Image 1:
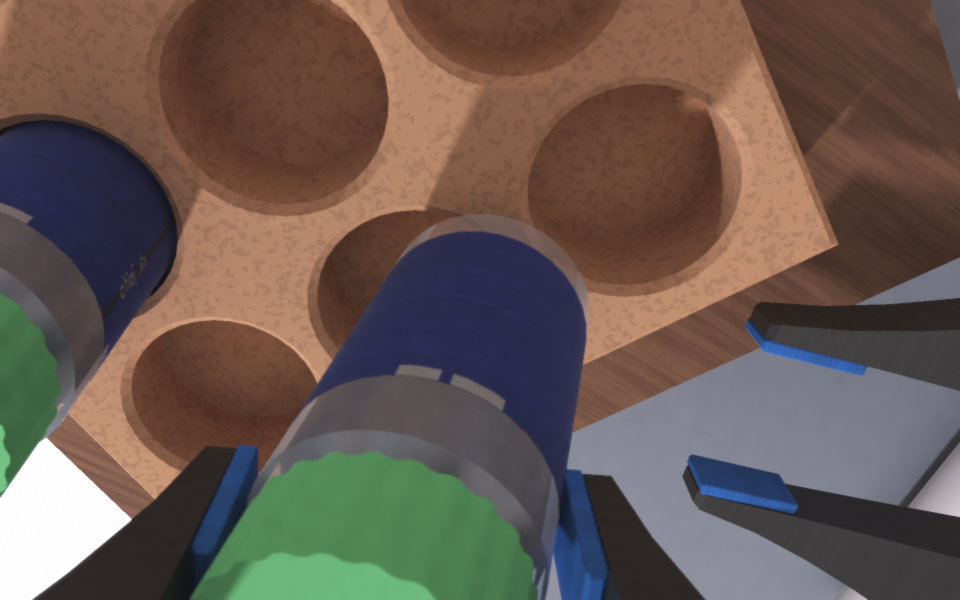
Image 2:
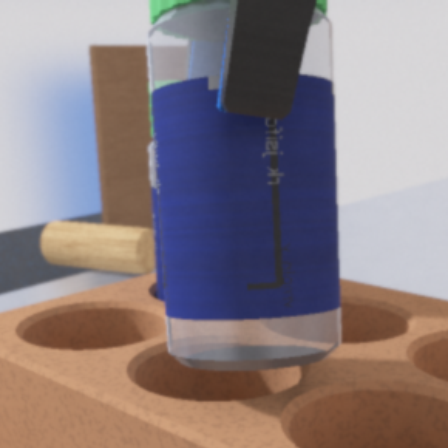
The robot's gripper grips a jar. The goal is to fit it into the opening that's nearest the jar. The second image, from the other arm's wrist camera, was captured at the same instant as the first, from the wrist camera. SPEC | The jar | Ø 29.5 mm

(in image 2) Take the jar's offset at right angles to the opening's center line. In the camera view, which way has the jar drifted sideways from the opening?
To the right
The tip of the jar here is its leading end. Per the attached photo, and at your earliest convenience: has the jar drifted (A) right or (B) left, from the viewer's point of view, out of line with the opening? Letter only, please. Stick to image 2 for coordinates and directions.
A
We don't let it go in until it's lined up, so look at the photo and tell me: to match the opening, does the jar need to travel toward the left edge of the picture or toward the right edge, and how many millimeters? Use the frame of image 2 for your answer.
Toward the left edge, 7 mm
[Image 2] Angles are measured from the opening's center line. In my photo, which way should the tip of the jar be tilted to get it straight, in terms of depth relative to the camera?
Away from the camera
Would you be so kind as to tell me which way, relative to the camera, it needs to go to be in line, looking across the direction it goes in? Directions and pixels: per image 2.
Away from the camera
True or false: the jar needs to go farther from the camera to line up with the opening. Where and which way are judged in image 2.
True
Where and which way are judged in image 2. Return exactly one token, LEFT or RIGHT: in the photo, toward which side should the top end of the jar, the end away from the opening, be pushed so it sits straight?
RIGHT
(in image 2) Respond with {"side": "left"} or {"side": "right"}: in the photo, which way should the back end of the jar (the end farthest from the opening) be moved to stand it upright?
{"side": "right"}
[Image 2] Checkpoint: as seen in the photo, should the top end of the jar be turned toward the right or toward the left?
right
